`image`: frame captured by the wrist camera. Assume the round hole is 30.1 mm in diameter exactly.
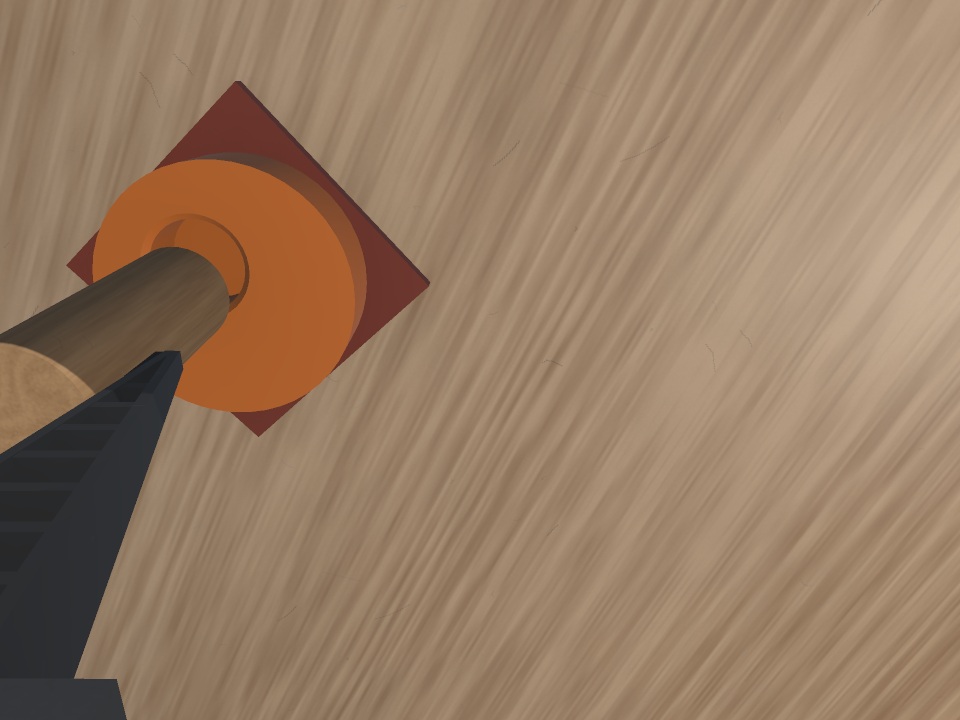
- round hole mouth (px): x=195, y=268
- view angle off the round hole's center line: 26°
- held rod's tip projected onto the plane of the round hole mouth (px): x=202, y=280
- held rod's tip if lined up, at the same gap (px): x=171, y=282
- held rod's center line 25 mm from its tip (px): x=141, y=324
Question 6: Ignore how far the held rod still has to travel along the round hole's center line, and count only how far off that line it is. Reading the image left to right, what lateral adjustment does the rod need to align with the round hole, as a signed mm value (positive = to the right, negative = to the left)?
-1.7 mm
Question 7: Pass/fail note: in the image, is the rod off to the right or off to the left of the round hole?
Off to the right
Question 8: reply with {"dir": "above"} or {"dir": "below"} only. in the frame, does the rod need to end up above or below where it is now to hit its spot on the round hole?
{"dir": "above"}
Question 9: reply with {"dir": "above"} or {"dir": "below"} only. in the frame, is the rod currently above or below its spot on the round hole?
{"dir": "below"}
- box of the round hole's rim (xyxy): [146, 220, 242, 313]
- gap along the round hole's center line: 17.4 mm
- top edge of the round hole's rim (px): x=187, y=220
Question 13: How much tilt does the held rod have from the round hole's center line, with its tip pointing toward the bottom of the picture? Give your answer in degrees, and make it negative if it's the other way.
-1
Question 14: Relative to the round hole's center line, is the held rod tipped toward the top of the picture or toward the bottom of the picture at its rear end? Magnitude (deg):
1° down
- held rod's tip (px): x=179, y=295
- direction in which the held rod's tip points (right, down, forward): [0.01, -0.38, 0.92]
